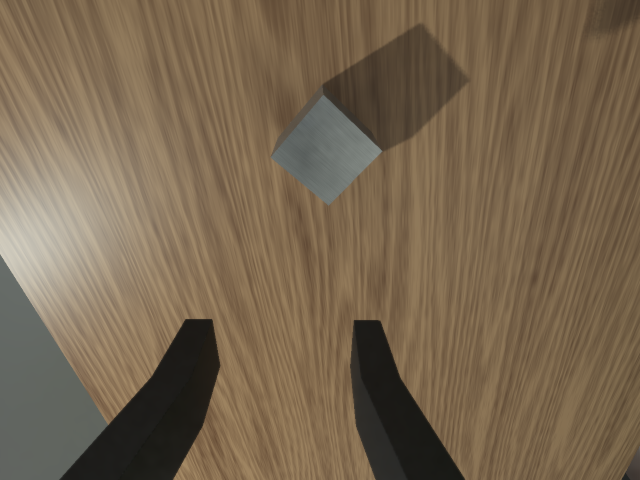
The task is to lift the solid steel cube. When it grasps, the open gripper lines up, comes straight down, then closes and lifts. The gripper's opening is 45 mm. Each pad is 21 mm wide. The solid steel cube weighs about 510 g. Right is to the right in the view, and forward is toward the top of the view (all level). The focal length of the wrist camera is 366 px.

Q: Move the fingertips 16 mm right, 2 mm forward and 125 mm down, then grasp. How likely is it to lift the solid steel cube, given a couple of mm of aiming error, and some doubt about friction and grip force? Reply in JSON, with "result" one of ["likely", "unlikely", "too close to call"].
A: {"result": "unlikely"}
